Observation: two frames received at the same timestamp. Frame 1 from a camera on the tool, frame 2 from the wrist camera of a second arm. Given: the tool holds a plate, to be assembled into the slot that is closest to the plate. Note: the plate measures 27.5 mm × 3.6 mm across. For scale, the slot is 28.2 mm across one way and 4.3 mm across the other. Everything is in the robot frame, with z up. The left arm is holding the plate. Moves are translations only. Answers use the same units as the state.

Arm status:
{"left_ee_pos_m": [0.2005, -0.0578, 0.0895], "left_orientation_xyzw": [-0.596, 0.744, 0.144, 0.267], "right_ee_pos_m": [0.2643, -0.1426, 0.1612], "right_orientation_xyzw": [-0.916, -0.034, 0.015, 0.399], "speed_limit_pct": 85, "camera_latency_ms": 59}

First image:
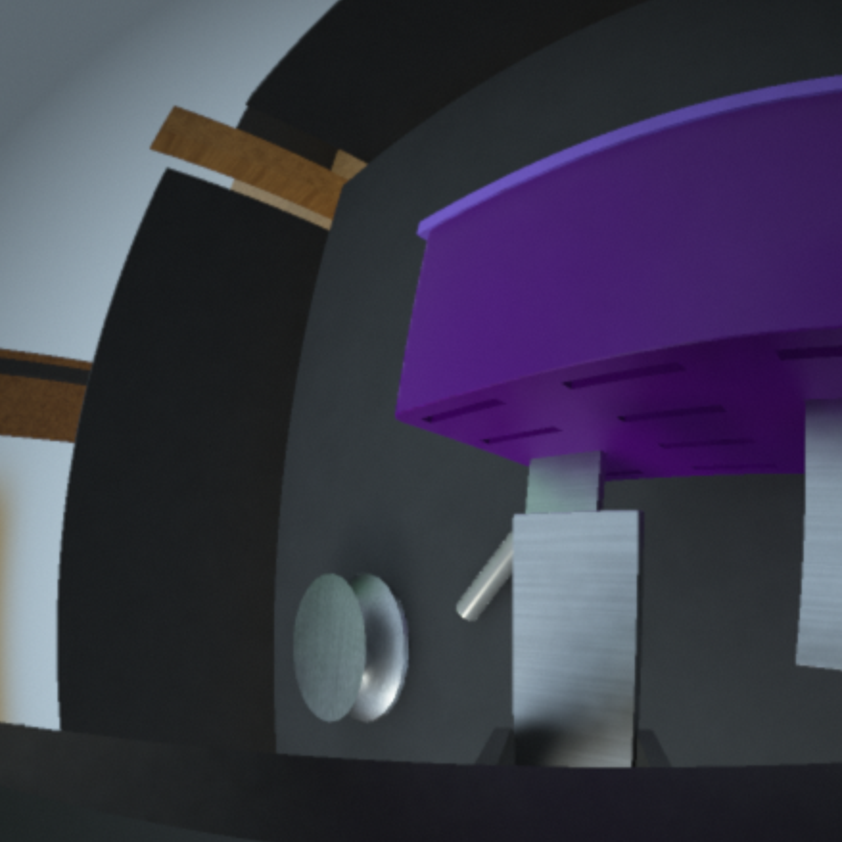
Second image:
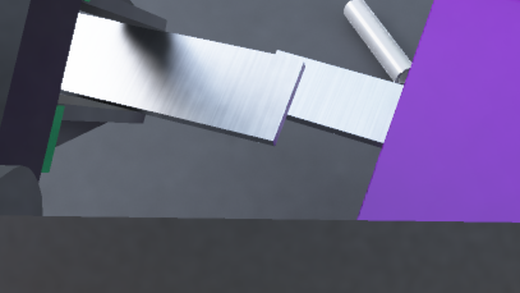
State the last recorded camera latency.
59 ms
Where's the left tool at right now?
[0.2005, -0.0578, 0.0895]
